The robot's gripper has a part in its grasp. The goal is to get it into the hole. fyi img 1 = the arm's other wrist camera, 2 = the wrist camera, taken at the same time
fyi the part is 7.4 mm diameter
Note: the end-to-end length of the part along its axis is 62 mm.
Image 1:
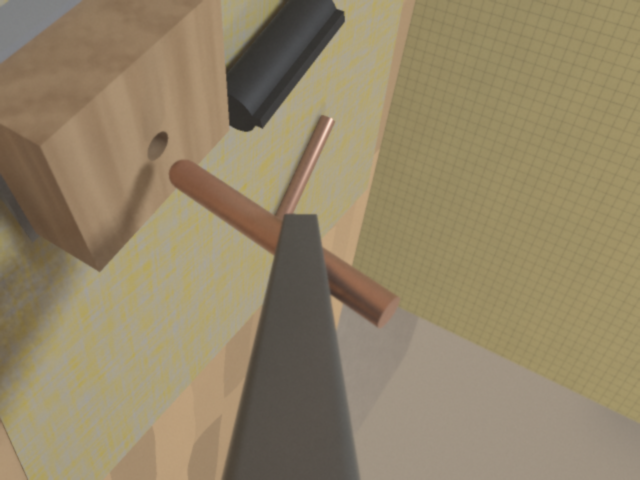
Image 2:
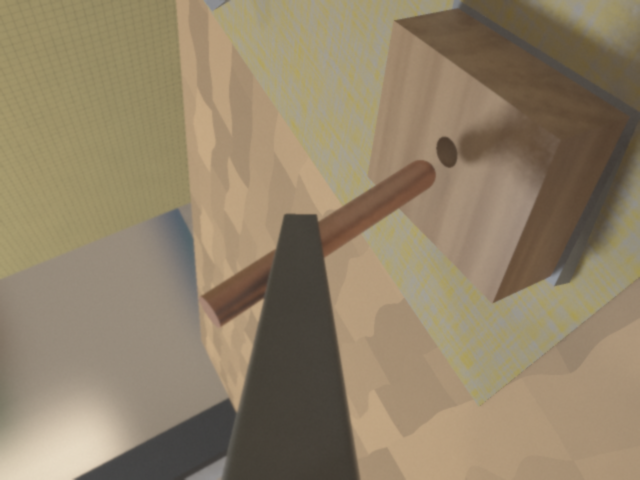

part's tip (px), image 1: [174, 168]
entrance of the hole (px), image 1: [157, 146]
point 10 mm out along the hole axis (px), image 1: [191, 164]
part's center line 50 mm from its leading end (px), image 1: [339, 279]
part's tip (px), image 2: [430, 168]
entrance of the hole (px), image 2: [446, 152]
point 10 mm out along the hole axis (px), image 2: [414, 162]
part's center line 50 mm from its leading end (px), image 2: [260, 279]
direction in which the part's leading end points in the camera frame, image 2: [0.77, -0.50, 0.40]
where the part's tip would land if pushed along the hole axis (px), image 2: [454, 160]
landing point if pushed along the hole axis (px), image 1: [149, 154]

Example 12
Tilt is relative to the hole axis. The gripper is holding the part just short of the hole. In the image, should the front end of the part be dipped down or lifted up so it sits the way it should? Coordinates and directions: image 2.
down

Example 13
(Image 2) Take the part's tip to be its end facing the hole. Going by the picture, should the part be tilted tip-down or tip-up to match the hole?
tip-down

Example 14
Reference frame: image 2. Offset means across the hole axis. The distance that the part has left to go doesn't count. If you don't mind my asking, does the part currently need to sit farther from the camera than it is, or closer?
farther

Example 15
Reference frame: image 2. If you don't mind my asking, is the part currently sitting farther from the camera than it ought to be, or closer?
closer

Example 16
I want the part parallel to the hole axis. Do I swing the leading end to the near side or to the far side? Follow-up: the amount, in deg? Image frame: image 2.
near side, 1 degree

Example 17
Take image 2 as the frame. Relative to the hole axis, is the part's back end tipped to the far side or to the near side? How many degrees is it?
near side, 1 degree

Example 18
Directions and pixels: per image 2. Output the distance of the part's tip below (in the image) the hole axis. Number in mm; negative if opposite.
2.6

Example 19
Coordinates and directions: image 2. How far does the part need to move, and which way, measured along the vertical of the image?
2.6 mm toward the top

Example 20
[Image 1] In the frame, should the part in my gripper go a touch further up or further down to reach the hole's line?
up

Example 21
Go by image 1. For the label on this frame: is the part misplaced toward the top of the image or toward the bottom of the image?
Bottom
